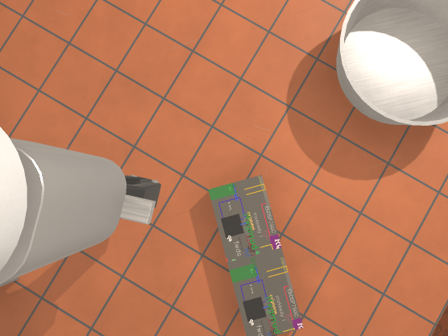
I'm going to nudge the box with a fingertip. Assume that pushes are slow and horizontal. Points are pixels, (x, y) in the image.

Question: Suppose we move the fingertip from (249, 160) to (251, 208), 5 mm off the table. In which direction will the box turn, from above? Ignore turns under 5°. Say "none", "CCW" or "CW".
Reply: none
